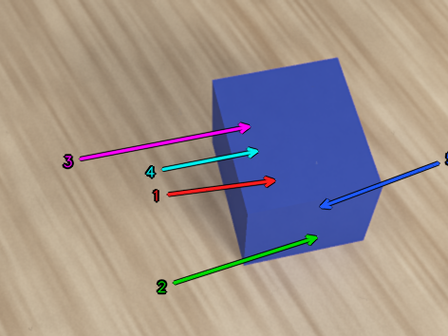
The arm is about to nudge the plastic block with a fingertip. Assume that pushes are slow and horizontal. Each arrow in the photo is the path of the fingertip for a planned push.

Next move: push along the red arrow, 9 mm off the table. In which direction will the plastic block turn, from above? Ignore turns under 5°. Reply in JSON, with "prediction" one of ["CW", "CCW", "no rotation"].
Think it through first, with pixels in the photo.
The push goes from (168, 194) to (273, 180).
In the photo, it goes mostly right.
The center of mass is at (290, 162). Projected to the push's height, it's at (287, 179).
The push's line passes through the center of mass.
Pushing right, through the center of mass, slides it with almost no turn.
Answer: {"prediction": "no rotation"}
